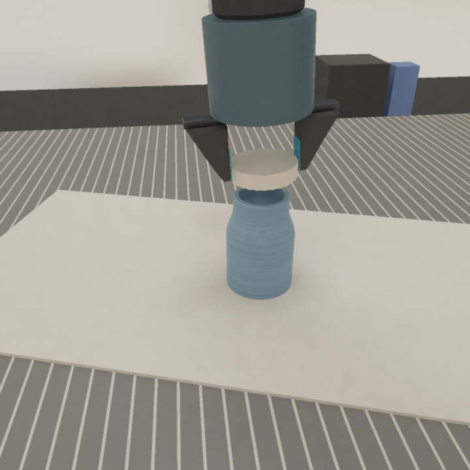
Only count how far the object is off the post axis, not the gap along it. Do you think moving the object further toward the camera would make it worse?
Yes
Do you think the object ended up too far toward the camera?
Yes
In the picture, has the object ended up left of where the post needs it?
No
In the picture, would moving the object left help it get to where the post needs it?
Yes
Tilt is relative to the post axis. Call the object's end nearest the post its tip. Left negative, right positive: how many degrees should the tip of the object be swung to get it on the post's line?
-3°
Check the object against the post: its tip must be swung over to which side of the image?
Left
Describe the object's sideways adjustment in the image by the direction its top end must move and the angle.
Right, 3°
